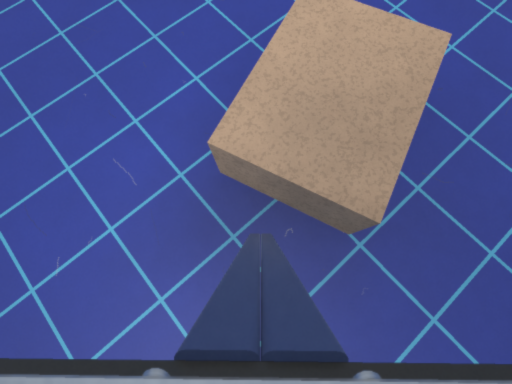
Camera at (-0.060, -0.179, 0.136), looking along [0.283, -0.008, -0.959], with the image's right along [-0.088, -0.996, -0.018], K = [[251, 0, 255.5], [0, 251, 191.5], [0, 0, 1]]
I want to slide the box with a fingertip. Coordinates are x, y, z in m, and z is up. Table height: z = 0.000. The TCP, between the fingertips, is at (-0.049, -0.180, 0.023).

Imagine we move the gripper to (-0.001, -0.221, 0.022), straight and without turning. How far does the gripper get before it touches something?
About 0.022 m

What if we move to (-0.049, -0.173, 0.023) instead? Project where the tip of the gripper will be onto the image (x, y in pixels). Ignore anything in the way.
(245, 241)
